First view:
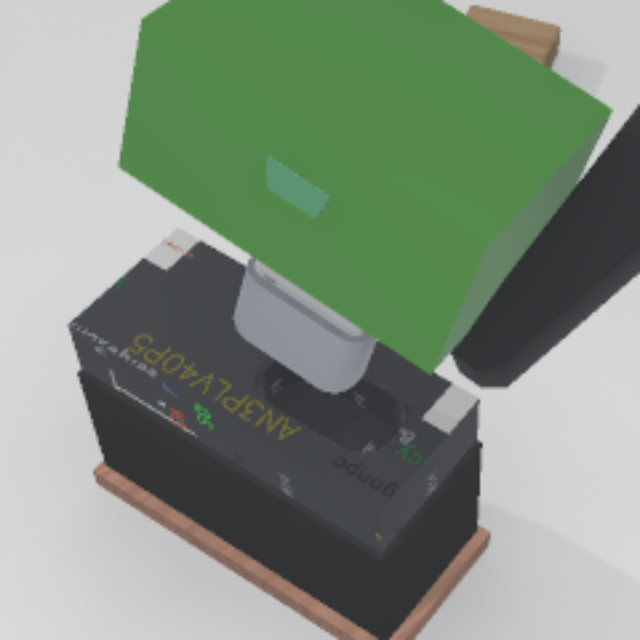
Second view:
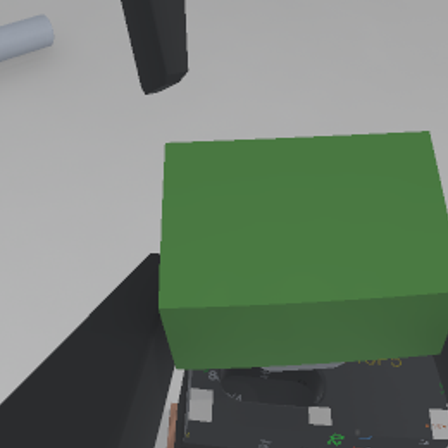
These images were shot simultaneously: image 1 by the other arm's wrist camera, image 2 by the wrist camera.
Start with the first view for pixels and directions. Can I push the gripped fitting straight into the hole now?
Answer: Not yet. Swing the gripped fitting's top 15.4 degrees left, pivoting on its bottom. Roll it 3.9 degrees clockwise, as seen from its top. Shift the gripped fitting 3.6 mm right and 1.7 mm to the near side. Then push it straight in.
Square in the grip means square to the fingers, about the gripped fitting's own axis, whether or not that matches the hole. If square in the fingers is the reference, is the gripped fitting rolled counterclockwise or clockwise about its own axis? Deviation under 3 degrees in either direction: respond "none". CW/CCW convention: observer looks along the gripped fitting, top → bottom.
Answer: counterclockwise
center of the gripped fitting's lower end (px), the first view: x=298, y=346
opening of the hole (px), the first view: x=331, y=397
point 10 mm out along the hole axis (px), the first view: x=327, y=349
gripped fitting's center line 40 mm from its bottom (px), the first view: x=374, y=114
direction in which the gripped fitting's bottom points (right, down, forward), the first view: [-0.32, 0.59, 0.74]
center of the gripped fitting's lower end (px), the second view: x=301, y=351
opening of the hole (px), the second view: x=272, y=380
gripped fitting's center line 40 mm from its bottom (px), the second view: x=304, y=239
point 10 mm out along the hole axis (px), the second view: x=282, y=352
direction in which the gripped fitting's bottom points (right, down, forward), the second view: [-0.02, 0.69, 0.72]
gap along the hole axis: 9.1 mm
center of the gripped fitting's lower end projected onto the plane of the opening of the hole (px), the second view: x=291, y=377
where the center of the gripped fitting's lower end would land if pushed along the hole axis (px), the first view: x=303, y=389
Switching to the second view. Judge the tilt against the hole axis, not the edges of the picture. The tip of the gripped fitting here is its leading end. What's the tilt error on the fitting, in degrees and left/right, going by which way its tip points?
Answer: 8.0° right
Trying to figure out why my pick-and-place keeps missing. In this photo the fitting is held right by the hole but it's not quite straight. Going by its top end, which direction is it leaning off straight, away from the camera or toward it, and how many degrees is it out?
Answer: Toward the camera, 13.2°
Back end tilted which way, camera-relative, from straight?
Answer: Toward the camera.
